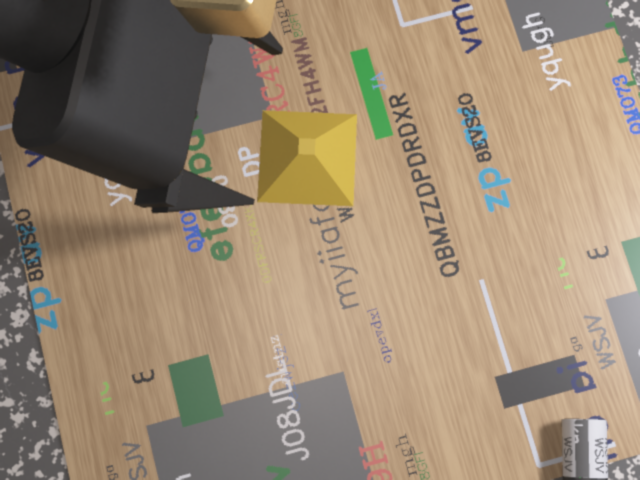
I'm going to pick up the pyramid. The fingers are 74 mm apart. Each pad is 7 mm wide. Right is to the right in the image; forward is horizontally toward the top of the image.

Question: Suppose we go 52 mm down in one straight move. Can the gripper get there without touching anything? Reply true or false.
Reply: false
